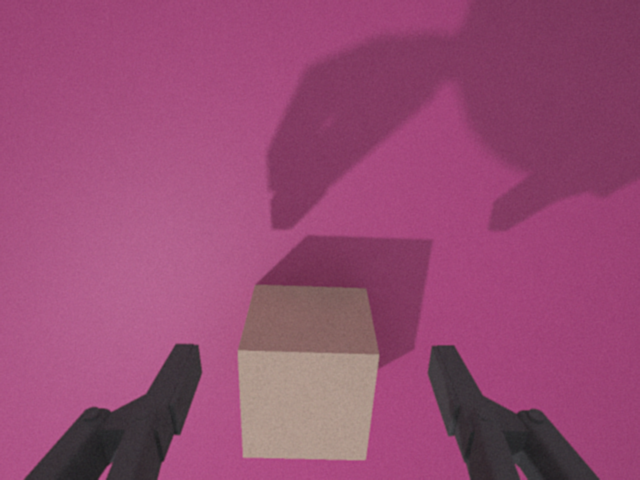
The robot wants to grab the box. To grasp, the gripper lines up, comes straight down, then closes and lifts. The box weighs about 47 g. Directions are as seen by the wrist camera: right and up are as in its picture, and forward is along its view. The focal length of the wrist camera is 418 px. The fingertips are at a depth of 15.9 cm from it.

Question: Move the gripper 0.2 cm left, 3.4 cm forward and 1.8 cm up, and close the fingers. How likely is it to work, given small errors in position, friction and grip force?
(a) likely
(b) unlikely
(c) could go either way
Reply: c

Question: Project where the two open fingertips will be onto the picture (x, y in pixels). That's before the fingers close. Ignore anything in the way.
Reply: [217, 297] and [405, 298]

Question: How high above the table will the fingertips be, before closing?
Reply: 2.2 cm
